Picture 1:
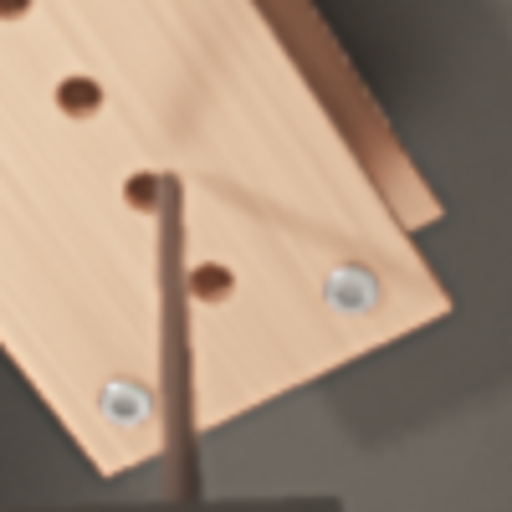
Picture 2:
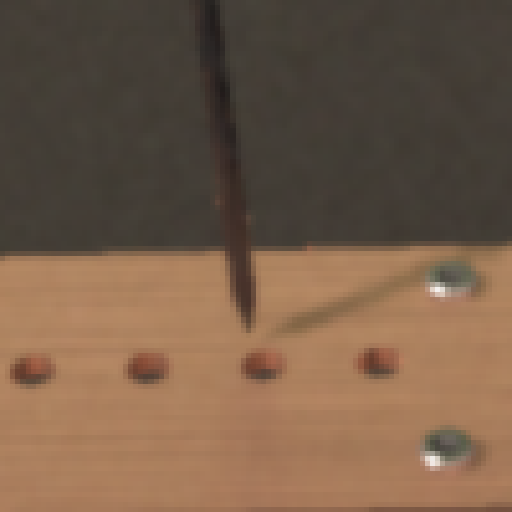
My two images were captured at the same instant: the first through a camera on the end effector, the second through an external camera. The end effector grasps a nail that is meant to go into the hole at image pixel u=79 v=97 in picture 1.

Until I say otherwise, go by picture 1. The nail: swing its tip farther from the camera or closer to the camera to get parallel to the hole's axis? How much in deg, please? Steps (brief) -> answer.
If it were straight, the nail would be seen about 28° from end-on
It's seen about 21° from end-on
Its back end leans 28 - 21 = 7° closer to the camera, so its tip points farther from the camera
Final answer: Closer, 7°
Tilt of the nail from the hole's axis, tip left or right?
Left
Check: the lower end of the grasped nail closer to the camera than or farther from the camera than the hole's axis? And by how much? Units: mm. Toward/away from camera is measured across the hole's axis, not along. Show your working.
Picture 1: tip at (168, 169), hole at (79, 97)
Picture 2: tip at (249, 331), hole at (148, 367)
Let g be the gap along the axis, d the offset away from picture 1's camera, and s the offset to the right in picture 1
s ≈ 7.4 mm
In picture 1 it looks 3.4 mm out along the axis: 0.45 g + 0.89 d - 0.05 s = 3.4
In picture 2 it looks 1.8 mm out along the axis: 0.78 g - 0.5 d + 0.38 s = 1.8
Solving: g = 1.1 mm, d = 3.7 mm
Final answer: Farther, 3.7 mm
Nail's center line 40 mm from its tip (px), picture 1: (179, 432)
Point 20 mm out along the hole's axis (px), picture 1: (42, 232)
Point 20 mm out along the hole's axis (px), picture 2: (125, 159)
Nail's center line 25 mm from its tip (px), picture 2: (210, 45)
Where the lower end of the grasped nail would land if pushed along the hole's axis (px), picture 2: (250, 342)
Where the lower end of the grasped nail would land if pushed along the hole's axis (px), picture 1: (169, 162)
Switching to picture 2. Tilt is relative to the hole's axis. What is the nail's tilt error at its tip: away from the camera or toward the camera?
The tip is off by 9° toward the camera.
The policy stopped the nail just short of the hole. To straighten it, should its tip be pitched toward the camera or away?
Its tip should be pitched away from the camera.
